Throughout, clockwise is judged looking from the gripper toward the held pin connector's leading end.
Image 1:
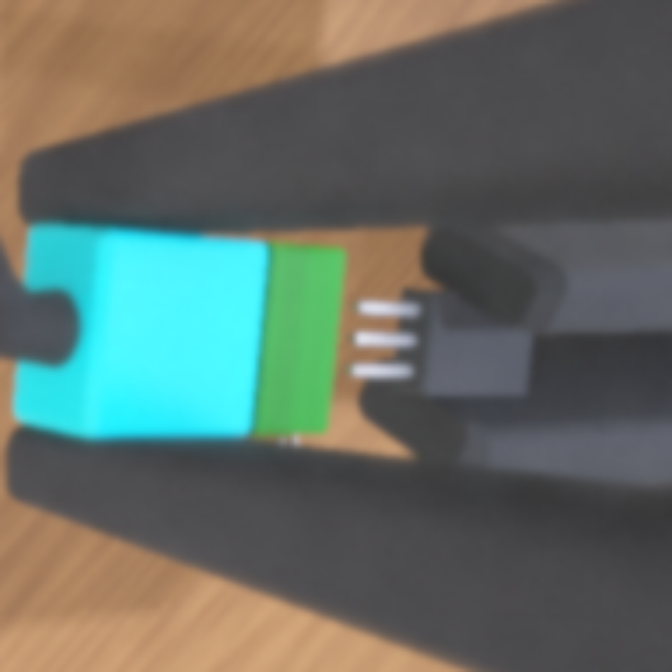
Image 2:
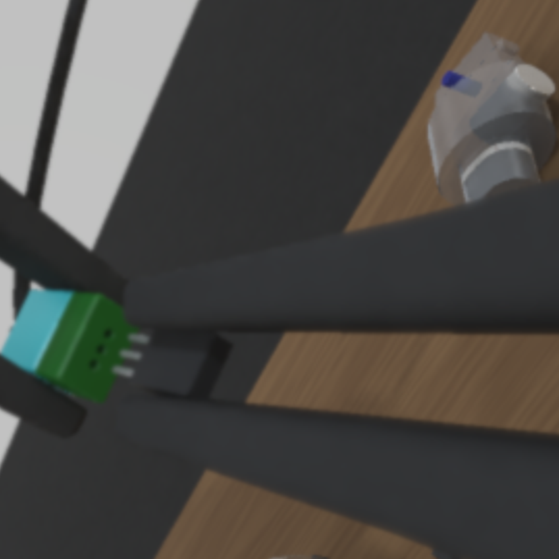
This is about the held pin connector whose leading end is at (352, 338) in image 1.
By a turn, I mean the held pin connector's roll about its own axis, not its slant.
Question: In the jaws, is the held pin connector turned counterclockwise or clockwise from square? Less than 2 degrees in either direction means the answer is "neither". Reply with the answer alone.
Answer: Clockwise
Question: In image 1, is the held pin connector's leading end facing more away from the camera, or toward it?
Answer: Toward
